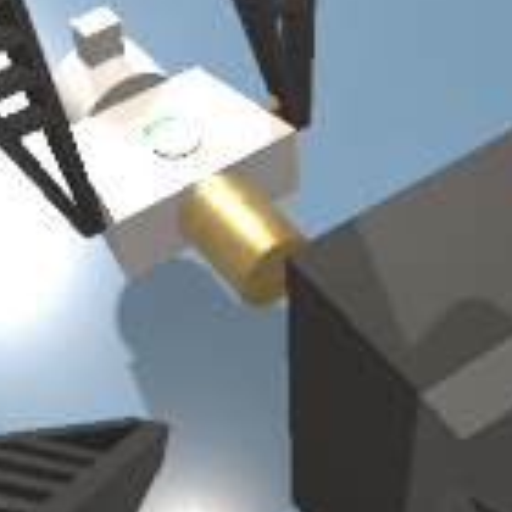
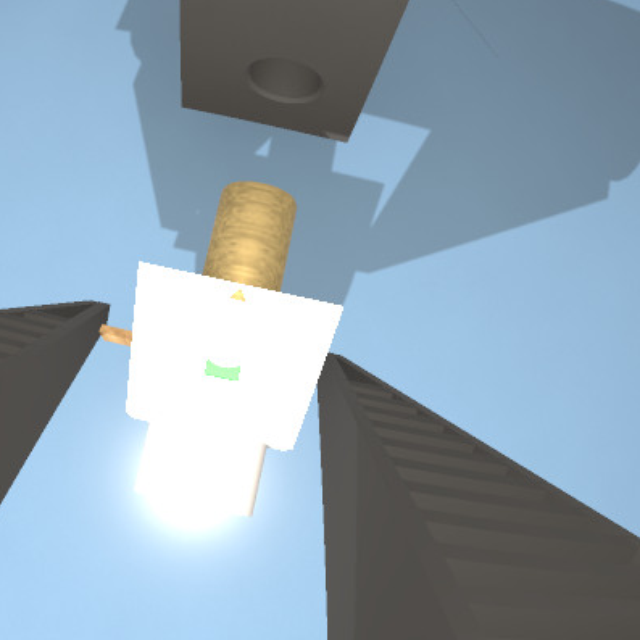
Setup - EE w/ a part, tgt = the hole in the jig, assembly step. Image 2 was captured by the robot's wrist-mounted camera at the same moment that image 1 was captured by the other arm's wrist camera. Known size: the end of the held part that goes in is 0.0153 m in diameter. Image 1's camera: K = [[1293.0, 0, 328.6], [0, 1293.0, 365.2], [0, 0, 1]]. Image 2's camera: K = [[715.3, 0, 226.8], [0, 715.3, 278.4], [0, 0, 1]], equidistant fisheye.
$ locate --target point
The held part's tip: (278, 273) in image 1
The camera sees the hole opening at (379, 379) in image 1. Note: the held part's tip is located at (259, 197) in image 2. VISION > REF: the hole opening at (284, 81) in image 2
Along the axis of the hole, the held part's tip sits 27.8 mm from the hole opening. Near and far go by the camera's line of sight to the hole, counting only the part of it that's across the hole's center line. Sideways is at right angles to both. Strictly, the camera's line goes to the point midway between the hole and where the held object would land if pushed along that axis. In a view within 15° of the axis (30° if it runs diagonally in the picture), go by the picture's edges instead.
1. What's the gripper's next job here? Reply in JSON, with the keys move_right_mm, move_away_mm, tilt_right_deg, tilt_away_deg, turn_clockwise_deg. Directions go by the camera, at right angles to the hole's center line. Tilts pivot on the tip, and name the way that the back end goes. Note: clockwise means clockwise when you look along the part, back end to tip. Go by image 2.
{"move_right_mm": -0.1, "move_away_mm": 0.2, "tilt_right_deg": 0, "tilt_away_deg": -1, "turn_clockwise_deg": 0}
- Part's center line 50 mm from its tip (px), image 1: (124, 114)
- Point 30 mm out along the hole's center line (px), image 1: (271, 266)
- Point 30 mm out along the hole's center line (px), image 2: (257, 207)
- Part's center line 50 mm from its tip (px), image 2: (204, 449)
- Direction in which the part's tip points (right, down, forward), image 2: [0.21, -0.94, 0.27]
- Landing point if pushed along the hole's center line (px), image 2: (284, 81)
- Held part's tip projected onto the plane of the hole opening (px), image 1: (379, 378)
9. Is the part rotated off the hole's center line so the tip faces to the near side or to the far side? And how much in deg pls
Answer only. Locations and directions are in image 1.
0°
